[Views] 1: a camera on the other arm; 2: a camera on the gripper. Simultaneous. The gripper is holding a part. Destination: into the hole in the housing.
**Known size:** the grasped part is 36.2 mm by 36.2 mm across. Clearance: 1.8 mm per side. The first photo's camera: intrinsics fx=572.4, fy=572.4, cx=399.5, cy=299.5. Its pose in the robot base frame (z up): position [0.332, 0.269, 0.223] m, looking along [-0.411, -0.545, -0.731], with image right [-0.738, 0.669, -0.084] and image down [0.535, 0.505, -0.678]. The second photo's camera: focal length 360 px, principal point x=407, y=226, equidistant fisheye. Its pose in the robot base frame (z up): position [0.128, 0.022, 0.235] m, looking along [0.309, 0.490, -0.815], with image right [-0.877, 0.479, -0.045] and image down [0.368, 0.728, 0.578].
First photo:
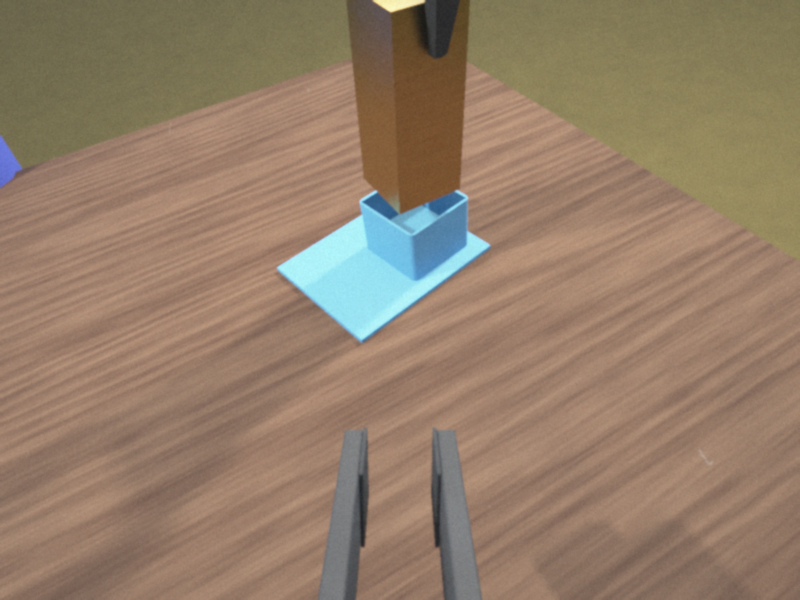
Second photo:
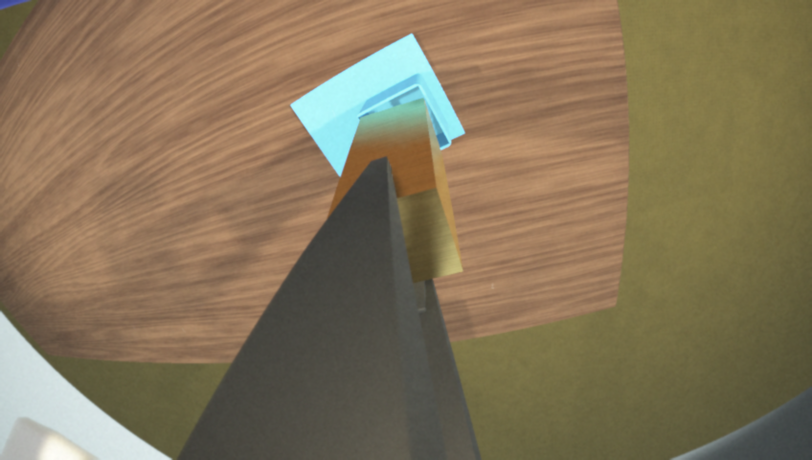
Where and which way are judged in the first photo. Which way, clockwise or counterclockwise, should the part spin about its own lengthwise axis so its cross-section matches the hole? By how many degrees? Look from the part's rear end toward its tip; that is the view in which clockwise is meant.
counterclockwise, 10°

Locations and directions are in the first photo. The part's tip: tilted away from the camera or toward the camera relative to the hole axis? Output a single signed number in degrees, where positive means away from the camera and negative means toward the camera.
+1

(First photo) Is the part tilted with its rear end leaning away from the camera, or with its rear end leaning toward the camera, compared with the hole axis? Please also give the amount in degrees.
toward, 1°

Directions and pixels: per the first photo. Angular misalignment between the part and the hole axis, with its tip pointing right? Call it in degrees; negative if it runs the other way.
-3

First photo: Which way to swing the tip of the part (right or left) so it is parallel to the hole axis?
right

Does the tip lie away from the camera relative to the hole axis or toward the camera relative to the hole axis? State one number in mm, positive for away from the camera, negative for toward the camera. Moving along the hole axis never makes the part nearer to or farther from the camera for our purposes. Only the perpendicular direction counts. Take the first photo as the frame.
-0.1
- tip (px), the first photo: x=411, y=183
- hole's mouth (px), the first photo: x=413, y=199
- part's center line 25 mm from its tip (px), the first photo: x=410, y=141
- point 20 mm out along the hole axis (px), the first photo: x=410, y=168
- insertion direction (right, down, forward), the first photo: [0.08, 0.68, 0.73]
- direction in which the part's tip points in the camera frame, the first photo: [0.03, 0.67, 0.74]
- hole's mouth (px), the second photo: x=404, y=129
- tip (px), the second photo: x=402, y=136
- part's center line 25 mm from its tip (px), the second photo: x=401, y=155
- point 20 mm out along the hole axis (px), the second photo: x=402, y=142
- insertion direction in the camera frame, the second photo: [0.05, -0.58, 0.81]
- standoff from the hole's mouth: 10.6 mm
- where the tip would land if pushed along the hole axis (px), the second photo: x=403, y=129
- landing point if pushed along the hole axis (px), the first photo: x=412, y=200
